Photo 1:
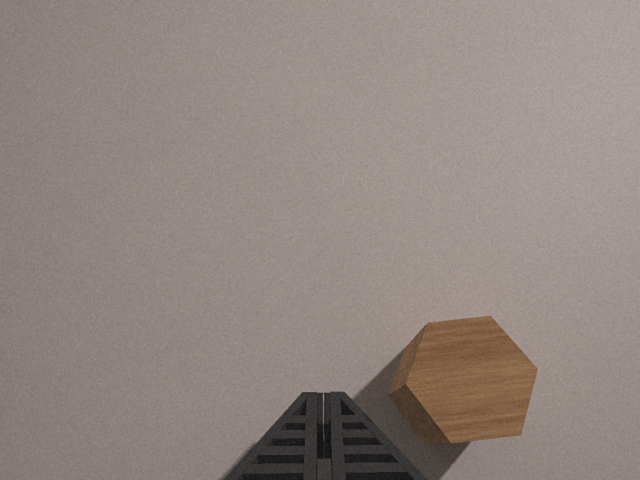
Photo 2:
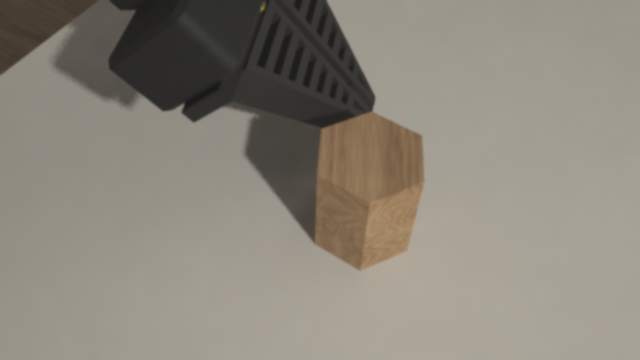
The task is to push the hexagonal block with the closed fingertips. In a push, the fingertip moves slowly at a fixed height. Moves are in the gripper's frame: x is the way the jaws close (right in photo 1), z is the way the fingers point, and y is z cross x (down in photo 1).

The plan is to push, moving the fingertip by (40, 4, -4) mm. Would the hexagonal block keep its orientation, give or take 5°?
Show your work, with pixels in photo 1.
The push goes from (323, 409) to (437, 424).
In photo 1, it goes mostly right.
The center of mass is at (453, 383). Projected to the push's height, it's at (449, 385).
The push's line passes below the center of mass.
Pushing right, below the center of mass, turns it counterclockwise.
Answer: No.
